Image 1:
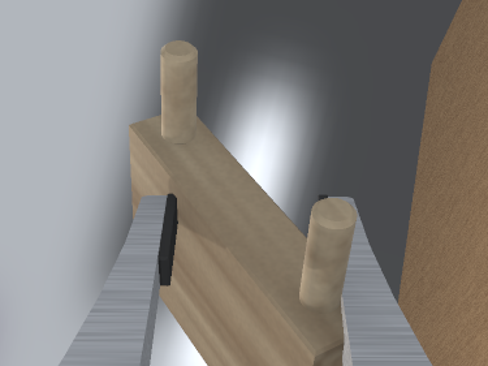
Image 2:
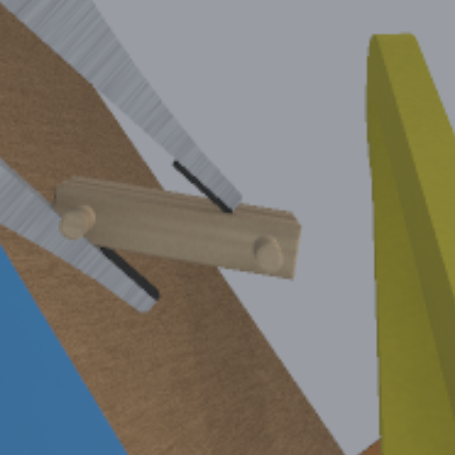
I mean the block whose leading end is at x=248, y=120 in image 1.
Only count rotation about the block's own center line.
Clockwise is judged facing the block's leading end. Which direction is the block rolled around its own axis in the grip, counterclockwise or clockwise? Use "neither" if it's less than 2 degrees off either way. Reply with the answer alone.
Counterclockwise
